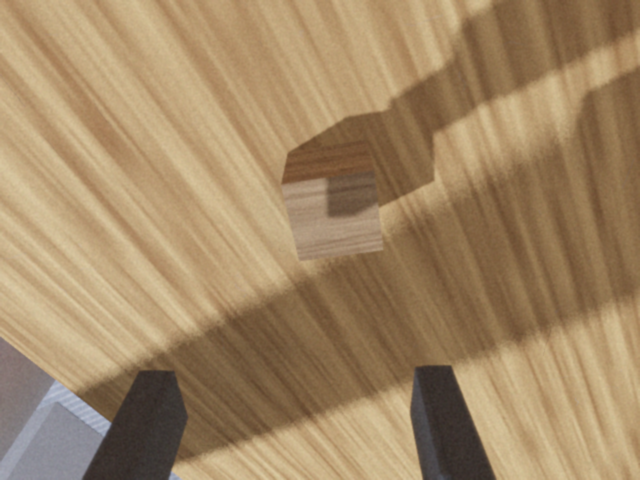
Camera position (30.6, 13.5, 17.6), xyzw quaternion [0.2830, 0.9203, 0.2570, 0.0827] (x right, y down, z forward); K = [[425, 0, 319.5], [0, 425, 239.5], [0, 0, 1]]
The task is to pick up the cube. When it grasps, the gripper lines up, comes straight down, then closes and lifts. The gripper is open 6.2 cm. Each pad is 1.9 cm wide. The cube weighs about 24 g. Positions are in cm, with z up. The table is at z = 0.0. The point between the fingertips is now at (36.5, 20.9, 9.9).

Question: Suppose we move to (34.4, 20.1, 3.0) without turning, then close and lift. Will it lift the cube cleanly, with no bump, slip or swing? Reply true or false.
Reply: true

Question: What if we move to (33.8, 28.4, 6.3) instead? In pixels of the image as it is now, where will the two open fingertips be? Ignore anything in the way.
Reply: (389, 397) and (545, 395)

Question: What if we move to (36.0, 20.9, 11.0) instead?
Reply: (184, 423) and (438, 419)
